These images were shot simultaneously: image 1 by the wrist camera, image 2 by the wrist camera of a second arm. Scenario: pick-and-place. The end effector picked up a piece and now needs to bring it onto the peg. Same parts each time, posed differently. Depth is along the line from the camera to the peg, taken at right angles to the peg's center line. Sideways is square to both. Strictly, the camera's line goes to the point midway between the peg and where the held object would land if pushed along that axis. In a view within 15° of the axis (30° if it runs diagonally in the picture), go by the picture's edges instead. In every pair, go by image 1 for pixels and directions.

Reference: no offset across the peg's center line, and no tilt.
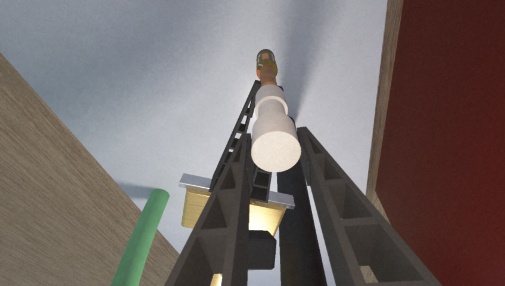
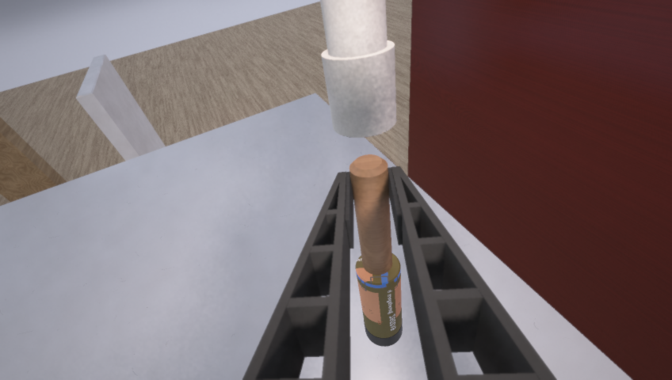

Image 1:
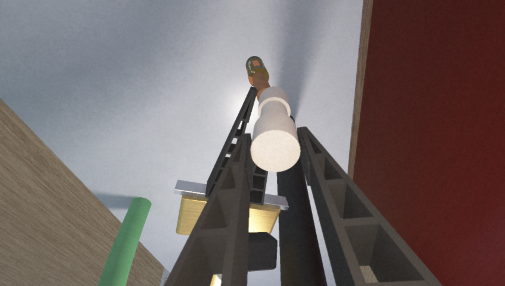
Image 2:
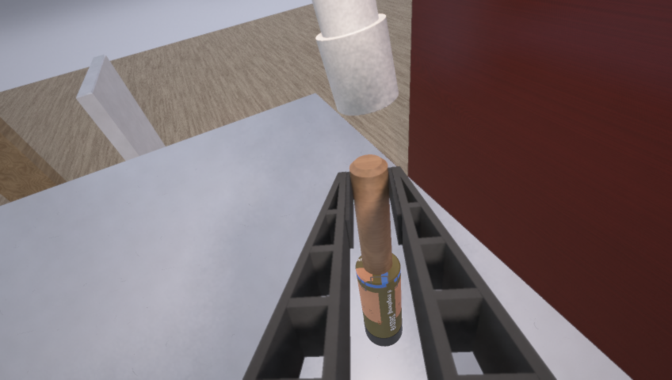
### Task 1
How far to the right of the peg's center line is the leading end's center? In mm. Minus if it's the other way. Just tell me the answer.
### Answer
4.9
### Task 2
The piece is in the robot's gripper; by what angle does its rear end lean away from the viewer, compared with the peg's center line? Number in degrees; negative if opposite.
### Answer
-4
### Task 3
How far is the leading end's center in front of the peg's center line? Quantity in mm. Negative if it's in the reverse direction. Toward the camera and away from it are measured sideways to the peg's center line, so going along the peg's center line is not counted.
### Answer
3.5
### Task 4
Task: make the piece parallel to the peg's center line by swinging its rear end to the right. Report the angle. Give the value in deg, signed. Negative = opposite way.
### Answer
7
